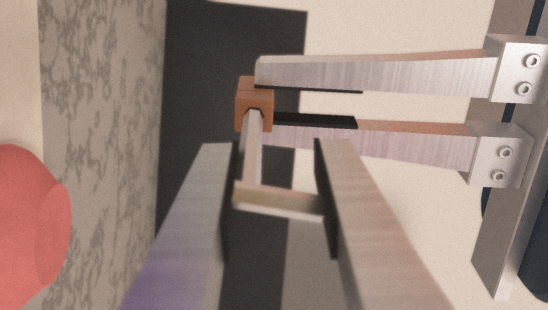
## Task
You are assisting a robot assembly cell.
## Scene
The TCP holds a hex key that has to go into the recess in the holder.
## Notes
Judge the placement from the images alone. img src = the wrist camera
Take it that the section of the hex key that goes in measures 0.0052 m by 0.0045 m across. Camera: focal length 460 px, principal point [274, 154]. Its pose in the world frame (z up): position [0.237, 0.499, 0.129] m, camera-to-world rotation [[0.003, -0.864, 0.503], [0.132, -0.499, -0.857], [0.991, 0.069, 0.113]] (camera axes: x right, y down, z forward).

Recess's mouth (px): [253, 116]
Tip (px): [253, 117]
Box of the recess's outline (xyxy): [243, 107, 264, 125]
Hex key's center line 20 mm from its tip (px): [250, 148]
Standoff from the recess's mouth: 5 mm
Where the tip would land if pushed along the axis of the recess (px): [253, 111]

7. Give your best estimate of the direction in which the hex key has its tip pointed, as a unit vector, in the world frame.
[0.82, -0.56, 0.06]

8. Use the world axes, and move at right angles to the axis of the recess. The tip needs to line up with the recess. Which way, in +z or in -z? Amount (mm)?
0 mm

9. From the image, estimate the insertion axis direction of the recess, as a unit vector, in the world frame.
[0.82, -0.56, 0.06]

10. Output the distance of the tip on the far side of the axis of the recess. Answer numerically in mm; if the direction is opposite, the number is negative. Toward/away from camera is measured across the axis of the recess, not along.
-1

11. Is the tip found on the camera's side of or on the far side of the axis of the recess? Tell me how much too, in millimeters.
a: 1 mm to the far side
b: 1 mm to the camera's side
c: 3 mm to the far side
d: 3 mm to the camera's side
b

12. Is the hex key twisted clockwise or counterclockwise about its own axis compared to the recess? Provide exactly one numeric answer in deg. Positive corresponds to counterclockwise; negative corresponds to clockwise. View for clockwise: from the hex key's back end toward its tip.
-9

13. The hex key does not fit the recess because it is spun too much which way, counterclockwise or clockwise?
clockwise
